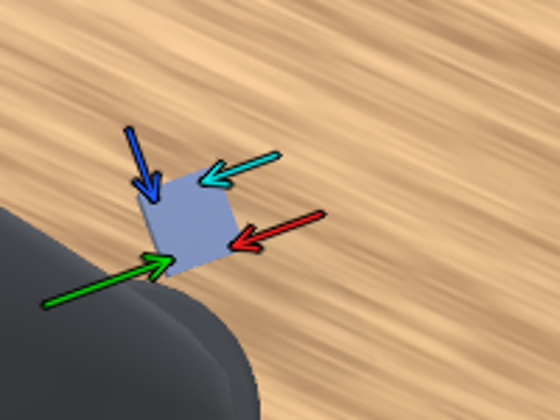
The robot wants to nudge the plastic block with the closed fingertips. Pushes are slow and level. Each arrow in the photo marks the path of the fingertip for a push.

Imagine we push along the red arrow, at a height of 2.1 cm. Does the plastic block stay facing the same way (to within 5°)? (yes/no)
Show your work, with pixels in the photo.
The push goes from (321, 214) to (234, 246).
In the photo, it goes mostly left.
The center of mass is at (189, 222).
The push's line passes below the center of mass.
Pushing left, below the center of mass, turns it clockwise.
Answer: no
